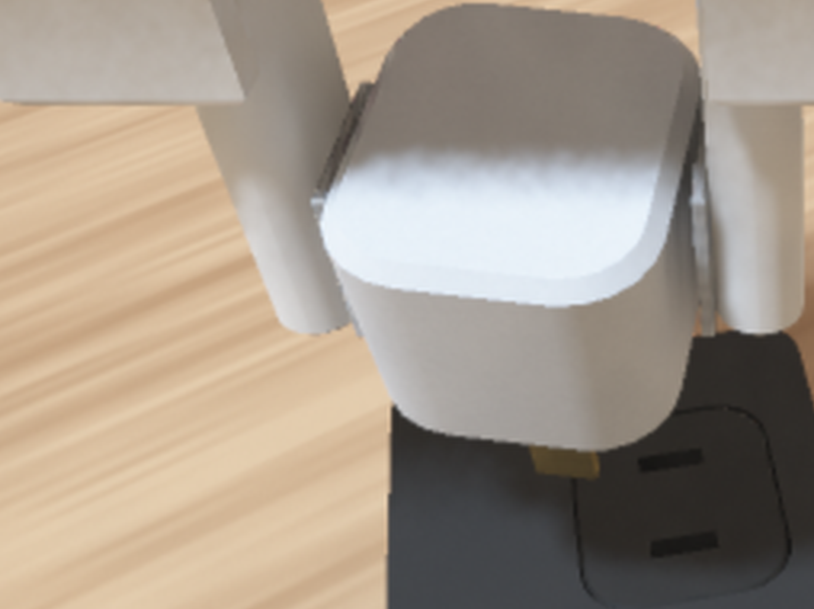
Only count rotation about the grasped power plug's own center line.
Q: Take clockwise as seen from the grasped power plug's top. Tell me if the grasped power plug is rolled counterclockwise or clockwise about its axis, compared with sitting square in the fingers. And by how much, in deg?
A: Clockwise, 7°
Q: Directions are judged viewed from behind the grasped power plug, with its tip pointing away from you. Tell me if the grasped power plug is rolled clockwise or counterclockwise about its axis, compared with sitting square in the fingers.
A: Clockwise
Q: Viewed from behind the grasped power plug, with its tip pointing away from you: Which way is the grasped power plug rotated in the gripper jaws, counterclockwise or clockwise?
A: Clockwise
